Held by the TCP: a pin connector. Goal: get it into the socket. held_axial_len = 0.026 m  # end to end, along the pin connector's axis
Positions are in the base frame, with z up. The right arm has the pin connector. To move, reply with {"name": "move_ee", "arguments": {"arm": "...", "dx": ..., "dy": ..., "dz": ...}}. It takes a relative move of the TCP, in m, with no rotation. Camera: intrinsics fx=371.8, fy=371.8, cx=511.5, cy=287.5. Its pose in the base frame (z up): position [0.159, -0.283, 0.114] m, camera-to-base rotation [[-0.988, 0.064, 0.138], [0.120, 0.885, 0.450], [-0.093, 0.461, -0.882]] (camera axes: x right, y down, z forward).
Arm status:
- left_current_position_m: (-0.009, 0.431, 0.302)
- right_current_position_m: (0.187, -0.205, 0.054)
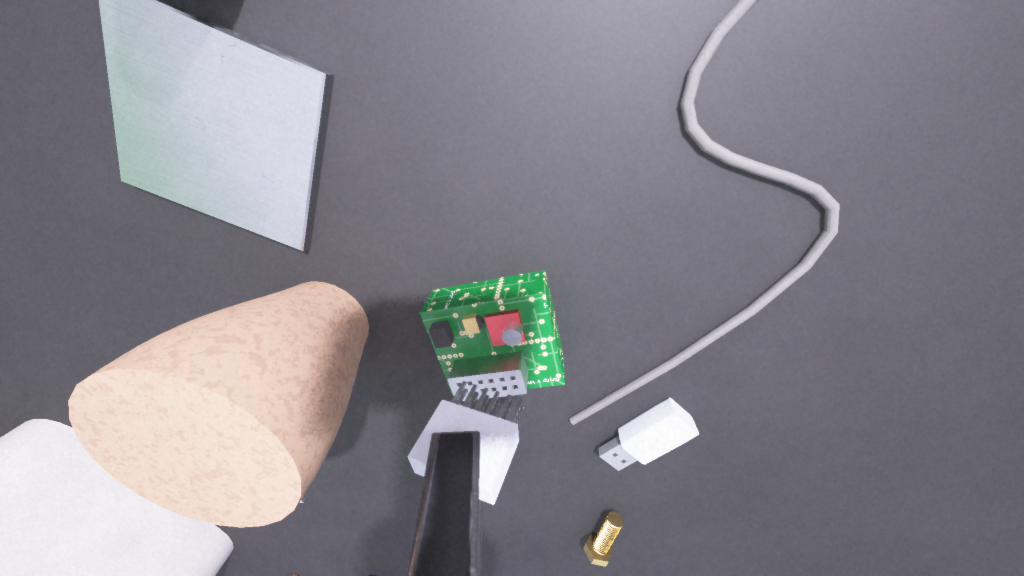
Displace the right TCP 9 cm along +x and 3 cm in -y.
{"name": "move_ee", "arguments": {"arm": "right", "dx": 0.090, "dy": -0.030, "dz": 0.000}}

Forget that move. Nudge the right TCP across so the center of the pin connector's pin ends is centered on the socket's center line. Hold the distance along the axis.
{"name": "move_ee", "arguments": {"arm": "right", "dx": 0.004, "dy": 0.005, "dz": 0.000}}
